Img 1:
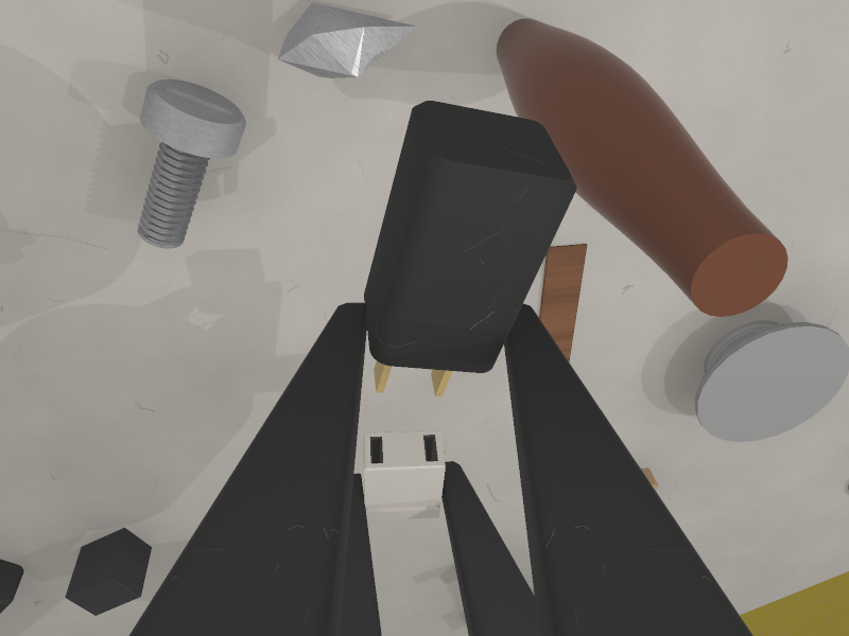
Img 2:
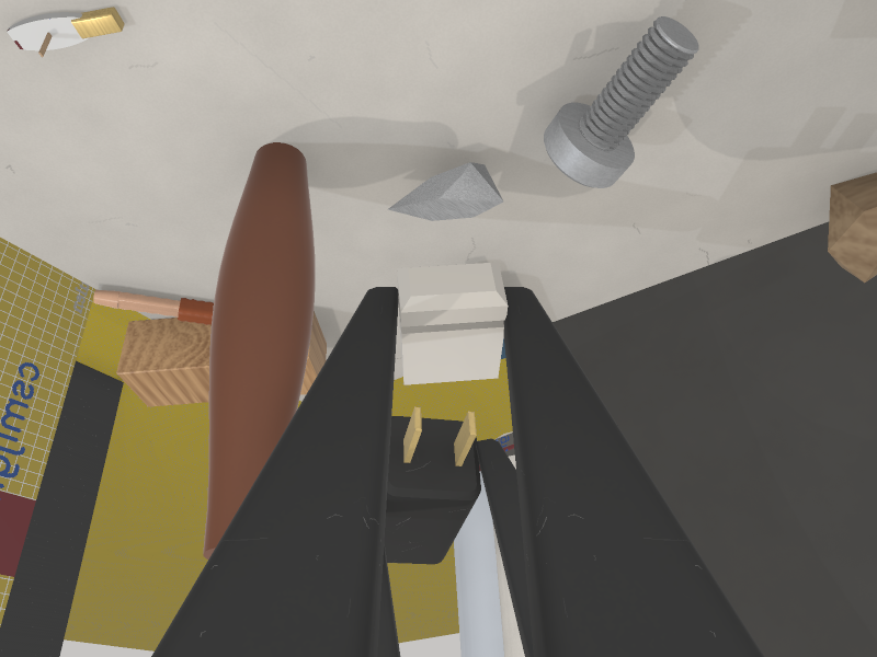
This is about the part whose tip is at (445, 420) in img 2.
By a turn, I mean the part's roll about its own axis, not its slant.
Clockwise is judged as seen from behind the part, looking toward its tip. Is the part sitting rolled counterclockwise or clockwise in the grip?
Counterclockwise

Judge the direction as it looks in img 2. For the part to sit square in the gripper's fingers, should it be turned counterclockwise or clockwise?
Counterclockwise

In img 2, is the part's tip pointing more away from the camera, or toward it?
Toward
